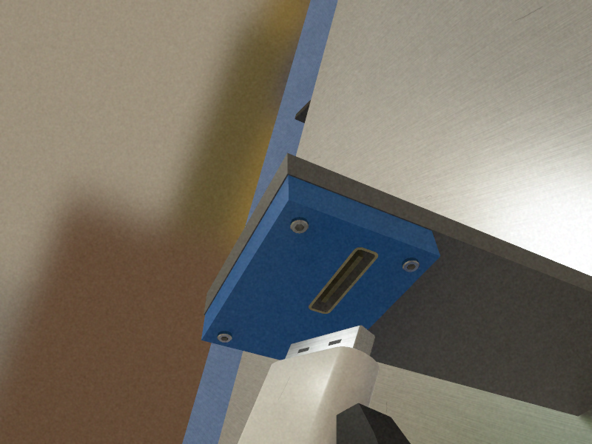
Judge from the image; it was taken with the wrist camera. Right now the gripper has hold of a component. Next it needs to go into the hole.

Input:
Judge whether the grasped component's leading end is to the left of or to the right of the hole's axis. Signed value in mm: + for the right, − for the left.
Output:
-4.2
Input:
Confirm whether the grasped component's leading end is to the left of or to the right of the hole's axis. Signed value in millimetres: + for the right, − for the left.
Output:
-4.2
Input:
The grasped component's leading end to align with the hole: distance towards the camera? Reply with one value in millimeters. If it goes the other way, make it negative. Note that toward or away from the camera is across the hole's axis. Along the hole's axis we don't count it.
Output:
-5.7
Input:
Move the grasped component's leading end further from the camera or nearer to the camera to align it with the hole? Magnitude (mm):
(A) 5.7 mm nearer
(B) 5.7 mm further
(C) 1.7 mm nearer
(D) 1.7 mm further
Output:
B
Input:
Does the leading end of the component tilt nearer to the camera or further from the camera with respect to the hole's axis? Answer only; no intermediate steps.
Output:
nearer
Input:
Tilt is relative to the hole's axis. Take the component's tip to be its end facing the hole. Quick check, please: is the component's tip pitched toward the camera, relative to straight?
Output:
Yes
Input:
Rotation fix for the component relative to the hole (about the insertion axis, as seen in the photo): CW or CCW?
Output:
CCW
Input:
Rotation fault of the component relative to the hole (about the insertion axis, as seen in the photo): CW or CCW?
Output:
CW
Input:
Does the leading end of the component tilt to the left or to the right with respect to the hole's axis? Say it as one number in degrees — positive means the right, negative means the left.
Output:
22
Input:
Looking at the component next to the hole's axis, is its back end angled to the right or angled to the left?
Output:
left
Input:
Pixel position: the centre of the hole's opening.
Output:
(341, 282)
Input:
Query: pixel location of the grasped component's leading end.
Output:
(330, 340)
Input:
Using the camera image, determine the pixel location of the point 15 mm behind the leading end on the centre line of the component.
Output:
(308, 402)
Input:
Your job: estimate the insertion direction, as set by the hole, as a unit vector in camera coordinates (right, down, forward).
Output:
[-0.02, -0.66, 0.75]
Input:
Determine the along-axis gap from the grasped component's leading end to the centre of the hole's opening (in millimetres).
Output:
21.5 mm
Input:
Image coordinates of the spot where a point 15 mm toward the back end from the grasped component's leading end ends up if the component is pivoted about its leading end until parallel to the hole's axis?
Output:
(335, 403)
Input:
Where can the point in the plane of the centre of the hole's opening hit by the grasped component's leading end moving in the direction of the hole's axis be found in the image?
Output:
(324, 270)
